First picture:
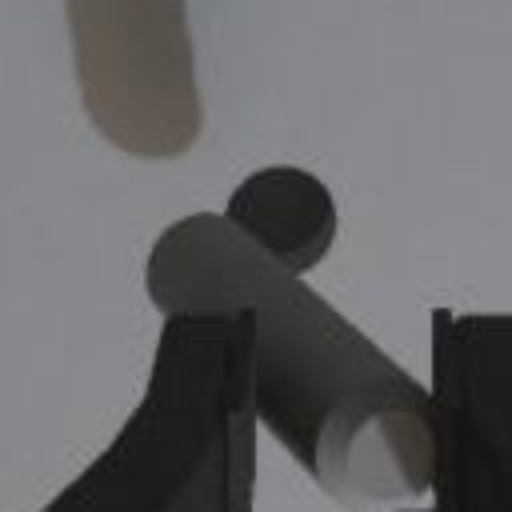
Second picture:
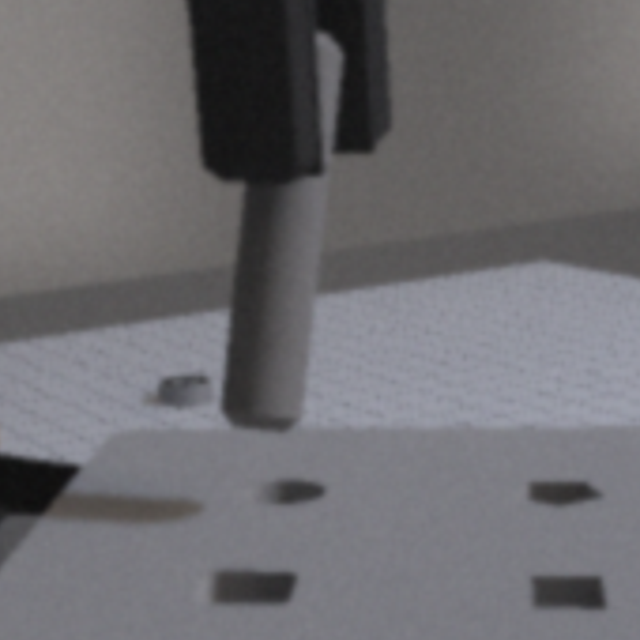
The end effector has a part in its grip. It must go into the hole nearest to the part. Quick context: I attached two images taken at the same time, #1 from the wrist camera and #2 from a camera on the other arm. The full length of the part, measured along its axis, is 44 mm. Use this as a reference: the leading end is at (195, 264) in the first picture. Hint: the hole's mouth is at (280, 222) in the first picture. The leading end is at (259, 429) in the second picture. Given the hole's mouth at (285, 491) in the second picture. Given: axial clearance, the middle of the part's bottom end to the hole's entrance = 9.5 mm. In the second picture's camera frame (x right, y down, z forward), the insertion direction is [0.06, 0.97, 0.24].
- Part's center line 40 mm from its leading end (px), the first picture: (367, 432)
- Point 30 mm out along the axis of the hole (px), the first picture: (296, 327)
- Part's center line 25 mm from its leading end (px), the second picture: (283, 208)
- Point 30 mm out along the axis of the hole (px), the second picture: (275, 238)
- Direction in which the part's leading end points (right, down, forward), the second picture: [-0.11, 0.99, 0.01]
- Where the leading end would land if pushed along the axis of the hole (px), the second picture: (262, 510)
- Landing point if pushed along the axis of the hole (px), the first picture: (194, 233)
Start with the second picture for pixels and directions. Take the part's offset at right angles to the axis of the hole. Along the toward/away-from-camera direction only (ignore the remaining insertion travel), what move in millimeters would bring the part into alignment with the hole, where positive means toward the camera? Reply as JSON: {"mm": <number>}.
{"mm": -6.9}
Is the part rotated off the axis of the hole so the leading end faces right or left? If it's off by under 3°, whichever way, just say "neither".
Left
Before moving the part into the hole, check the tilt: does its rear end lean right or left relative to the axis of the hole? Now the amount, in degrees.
Right, 9°
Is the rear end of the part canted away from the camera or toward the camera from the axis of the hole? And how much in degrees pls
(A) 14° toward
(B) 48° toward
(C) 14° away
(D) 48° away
C
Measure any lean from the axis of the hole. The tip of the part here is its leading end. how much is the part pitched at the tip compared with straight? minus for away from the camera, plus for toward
+14°
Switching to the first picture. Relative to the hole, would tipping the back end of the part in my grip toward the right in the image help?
No
